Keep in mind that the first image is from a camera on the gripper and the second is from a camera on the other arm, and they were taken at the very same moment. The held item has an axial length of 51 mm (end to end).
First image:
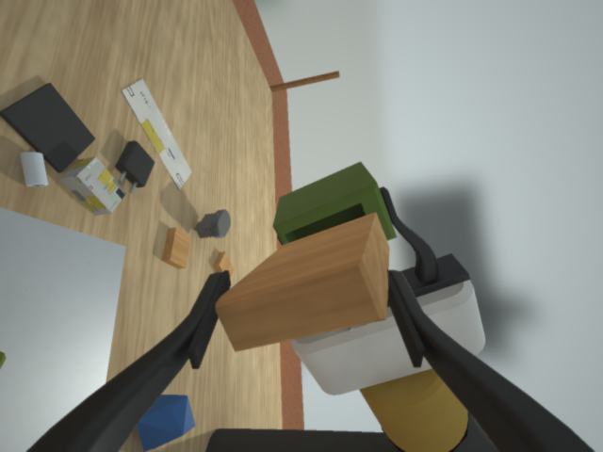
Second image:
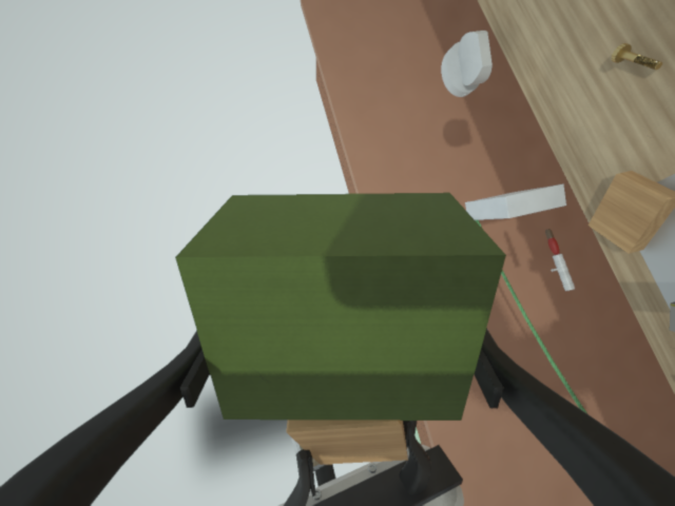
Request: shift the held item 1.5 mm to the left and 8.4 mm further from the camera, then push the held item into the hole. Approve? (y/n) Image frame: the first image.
No. Tilt the held item's rear end 14° to the right and 14° further from the camera, pivoting on its leading end. Then make that move, and guide it straight in.
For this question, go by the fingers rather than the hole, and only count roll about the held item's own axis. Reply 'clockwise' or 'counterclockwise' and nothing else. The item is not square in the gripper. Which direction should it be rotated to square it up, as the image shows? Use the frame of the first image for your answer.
clockwise
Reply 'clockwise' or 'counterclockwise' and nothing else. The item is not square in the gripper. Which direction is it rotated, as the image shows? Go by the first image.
counterclockwise
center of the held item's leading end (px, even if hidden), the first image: (333, 245)
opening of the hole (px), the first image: (327, 231)
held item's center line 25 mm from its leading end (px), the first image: (317, 269)
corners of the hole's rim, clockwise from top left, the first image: (284, 234), (361, 202), (371, 228), (297, 257)
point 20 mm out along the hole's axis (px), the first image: (330, 252)
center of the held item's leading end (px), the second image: (341, 406)
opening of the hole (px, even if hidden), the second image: (352, 363)
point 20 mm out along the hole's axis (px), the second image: (352, 409)
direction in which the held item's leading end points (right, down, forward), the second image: [-0.20, -0.68, -0.70]
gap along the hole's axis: 29.5 mm
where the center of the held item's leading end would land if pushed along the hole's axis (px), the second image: (340, 343)
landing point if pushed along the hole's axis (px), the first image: (328, 215)
